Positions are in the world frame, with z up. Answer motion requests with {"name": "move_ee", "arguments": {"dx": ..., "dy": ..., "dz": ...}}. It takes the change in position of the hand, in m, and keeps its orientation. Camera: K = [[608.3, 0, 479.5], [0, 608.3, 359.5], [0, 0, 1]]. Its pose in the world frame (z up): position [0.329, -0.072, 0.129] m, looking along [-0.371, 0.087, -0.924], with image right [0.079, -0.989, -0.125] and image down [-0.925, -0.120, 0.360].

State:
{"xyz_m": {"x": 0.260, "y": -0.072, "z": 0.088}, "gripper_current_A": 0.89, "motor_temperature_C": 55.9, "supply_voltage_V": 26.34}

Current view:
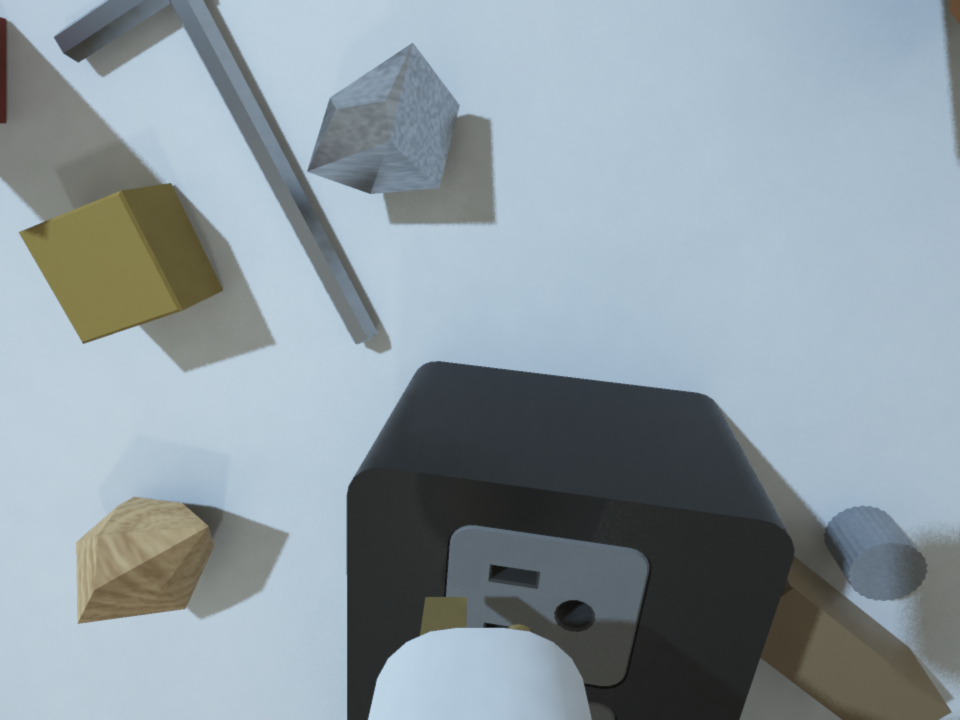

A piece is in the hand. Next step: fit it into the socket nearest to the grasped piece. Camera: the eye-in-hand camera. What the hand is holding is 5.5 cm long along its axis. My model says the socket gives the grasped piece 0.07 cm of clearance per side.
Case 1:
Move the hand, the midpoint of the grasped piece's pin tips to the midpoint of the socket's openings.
{"name": "move_ee", "arguments": {"dx": -0.003, "dy": -0.009, "dz": -0.010}}

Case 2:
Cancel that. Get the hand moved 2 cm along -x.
{"name": "move_ee", "arguments": {"dx": -0.020, "dy": 0.000, "dz": 0.000}}
